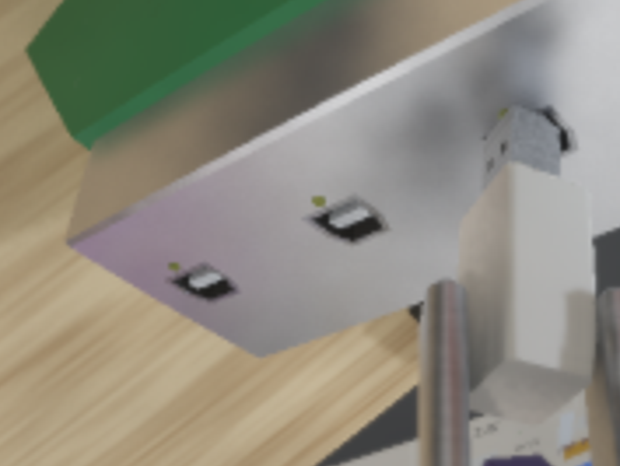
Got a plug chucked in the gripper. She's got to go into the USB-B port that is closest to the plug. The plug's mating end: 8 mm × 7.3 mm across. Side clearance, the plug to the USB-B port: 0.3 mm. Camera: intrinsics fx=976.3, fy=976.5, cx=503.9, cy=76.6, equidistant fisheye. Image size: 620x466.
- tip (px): (523, 132)
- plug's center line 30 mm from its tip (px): (524, 334)
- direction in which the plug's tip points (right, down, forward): [0.01, -0.68, 0.73]
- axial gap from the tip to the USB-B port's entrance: 0.9 mm
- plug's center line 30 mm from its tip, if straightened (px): (532, 342)
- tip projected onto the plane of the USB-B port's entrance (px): (522, 126)
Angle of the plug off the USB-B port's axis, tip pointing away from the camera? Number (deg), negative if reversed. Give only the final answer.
+3
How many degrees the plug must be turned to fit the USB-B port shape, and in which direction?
29° clockwise
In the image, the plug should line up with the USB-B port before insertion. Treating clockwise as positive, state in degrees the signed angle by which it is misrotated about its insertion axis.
-29°
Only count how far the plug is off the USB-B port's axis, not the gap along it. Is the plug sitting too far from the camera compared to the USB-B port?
No
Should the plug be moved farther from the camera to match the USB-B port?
Yes
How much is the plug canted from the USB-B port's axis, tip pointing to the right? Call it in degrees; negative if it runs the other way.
+2
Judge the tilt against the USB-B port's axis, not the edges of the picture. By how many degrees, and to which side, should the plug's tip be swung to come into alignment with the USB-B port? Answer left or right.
2 degrees, left
